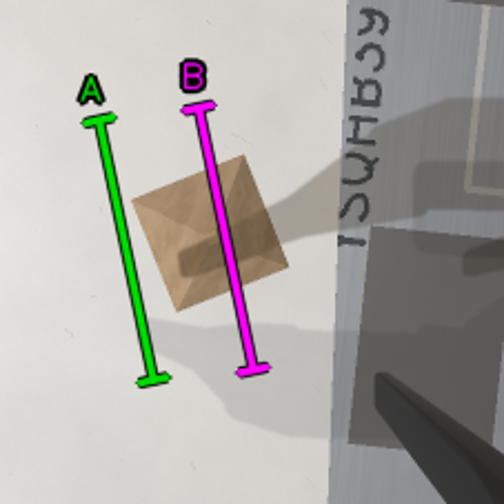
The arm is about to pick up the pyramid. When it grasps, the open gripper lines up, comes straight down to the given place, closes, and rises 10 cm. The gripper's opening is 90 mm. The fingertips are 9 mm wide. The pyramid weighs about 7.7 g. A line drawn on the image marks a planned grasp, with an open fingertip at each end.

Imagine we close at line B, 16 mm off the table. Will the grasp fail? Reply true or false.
true
